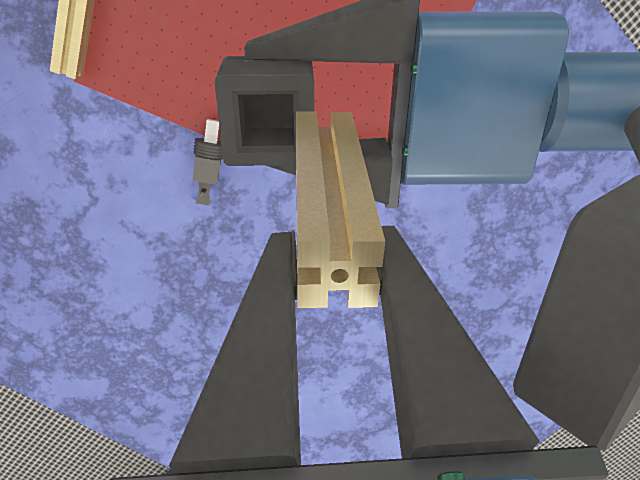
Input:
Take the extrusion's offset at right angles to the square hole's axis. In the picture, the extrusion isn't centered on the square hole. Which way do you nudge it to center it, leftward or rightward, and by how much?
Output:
Leftward, 21 mm
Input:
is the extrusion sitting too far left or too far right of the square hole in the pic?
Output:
too far right
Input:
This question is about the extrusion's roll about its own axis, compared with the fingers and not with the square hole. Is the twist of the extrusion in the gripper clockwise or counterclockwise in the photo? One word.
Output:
clockwise
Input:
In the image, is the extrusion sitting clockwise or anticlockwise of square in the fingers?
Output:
clockwise
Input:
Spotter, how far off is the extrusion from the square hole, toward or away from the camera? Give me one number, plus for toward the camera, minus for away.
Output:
-2 mm
